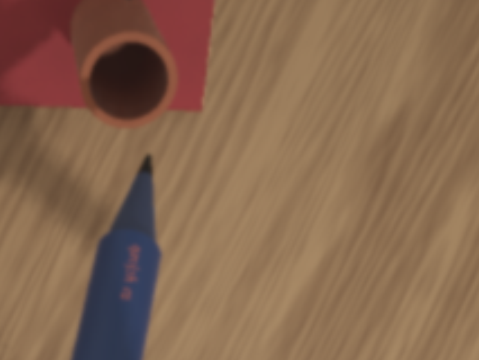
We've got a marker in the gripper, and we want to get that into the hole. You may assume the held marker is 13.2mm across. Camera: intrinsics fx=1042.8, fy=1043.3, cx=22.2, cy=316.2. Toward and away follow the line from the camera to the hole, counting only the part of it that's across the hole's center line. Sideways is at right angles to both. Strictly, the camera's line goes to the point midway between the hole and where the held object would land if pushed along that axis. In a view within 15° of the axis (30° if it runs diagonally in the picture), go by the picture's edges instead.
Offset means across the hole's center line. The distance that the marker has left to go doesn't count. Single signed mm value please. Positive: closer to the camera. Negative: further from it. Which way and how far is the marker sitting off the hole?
-5.0
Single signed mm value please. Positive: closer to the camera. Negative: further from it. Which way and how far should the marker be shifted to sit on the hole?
5.0
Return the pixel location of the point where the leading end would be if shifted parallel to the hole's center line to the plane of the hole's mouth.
[131, 101]
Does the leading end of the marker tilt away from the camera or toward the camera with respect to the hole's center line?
Toward
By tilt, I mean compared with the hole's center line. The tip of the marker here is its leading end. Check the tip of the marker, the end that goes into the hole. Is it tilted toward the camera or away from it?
Toward the camera
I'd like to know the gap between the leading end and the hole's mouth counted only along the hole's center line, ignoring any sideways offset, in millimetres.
42.2 mm
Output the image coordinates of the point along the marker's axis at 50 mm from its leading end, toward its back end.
[112, 334]
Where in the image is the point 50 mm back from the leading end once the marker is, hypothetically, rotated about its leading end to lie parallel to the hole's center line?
[179, 250]
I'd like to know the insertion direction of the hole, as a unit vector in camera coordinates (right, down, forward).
[0.00, -0.47, 0.88]
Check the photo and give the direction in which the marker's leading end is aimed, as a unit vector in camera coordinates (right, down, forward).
[0.21, -0.77, 0.60]
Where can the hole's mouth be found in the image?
[128, 81]
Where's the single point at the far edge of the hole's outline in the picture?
[140, 117]
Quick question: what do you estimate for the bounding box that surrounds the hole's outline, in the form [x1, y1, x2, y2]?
[89, 41, 168, 120]
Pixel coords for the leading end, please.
[148, 156]
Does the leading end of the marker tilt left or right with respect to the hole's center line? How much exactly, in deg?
Right, 20 degrees
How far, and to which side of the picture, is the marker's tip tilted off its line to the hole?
20° to the right
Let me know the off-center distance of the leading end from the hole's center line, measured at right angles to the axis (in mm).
5.1 mm
